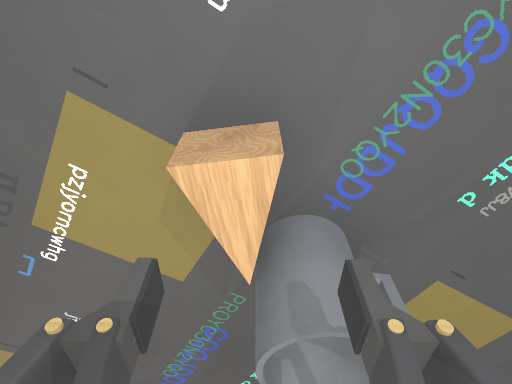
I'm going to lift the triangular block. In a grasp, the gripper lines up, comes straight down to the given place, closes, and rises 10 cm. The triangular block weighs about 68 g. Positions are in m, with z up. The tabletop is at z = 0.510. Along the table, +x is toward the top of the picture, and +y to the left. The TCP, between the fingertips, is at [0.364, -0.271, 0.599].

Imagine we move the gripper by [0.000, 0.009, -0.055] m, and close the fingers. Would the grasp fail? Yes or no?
No

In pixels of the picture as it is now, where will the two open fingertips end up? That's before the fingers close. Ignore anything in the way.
[169, 198] and [300, 199]

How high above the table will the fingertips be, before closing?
0.035 m

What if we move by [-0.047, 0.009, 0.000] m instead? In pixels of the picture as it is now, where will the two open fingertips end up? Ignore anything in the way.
[158, 341] and [307, 341]
